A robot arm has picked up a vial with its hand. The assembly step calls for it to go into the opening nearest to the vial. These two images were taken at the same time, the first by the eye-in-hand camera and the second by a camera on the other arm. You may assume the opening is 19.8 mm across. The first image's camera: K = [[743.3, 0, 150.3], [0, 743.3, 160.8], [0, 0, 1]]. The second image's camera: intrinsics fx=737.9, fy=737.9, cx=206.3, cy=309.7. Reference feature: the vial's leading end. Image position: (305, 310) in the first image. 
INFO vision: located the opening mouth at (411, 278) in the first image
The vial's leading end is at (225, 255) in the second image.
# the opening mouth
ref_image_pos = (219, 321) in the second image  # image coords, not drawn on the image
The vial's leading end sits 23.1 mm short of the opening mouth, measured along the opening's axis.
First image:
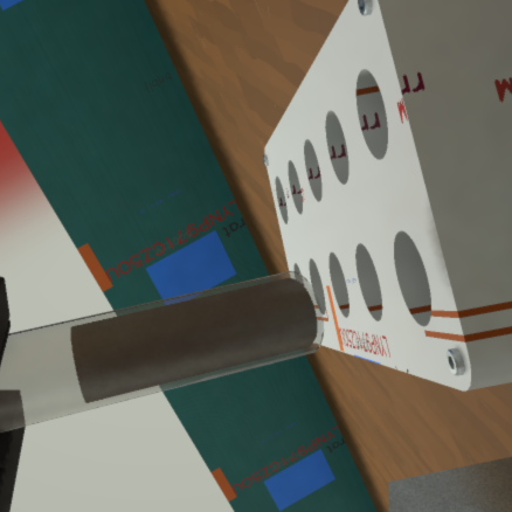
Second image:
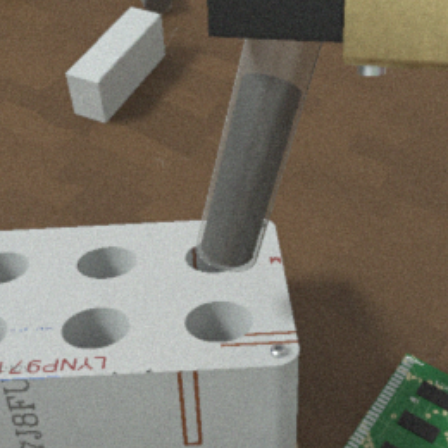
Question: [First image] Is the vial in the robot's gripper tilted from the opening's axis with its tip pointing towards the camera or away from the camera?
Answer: away

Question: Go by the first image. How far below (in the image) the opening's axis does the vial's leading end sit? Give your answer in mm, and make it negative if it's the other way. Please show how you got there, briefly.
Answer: Tip at (305, 310), opening at (411, 278)
Gap along the axis ≈ 23.1 mm
Pushed straight in, it lands at (418, 289)
Its miss has a component of 12.4 px down in the image
Scale that way ≈ 5.05 px/mm
Offset = 12.4 / 5.05 = 2.5 mm
So: +2.5

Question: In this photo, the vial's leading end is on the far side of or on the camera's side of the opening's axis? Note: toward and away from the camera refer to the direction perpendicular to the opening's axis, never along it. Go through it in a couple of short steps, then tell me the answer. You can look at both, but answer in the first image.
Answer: The first image: tip at (305, 310), opening at (411, 278)
The second image: tip at (225, 255), opening at (219, 321)
Let g be the gap along the axis, d the offset away from the first image's camera, and s the offset downward in the first image
s ≈ 2.4 mm
In the first image it looks 21.4 mm out along the axis: 0.96 g + 0.29 d = 21.4
In the second image it looks 2.5 mm across the axis (right is positive): -1.0 d + 0.04 s = 2.5
Solving: g = 23.0 mm, d = -2.4 mm
So: camera's side

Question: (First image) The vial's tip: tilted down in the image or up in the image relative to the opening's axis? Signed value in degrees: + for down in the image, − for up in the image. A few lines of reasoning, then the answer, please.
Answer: Tip at (305, 310)
50 mm back along its center line: (61, 368)
If it were straight, that would be at (61, 355)
The difference has a component of 11.3 px down in the image
At about 5.33 px/mm, that's 11.3 / 5.33 = 2.1 mm
Its rear end leans asin(2.1 / 50) = 2° that way, so its tip points up in the image
So: -2
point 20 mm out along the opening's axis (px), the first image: (315, 296)
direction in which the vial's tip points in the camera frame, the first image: [0.95, -0.16, 0.26]
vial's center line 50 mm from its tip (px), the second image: (275, 72)
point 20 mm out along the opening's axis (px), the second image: (216, 261)
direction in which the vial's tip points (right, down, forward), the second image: [-0.21, 0.78, 0.59]
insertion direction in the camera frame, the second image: [0.05, 0.81, 0.58]
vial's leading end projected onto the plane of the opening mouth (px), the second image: (228, 325)
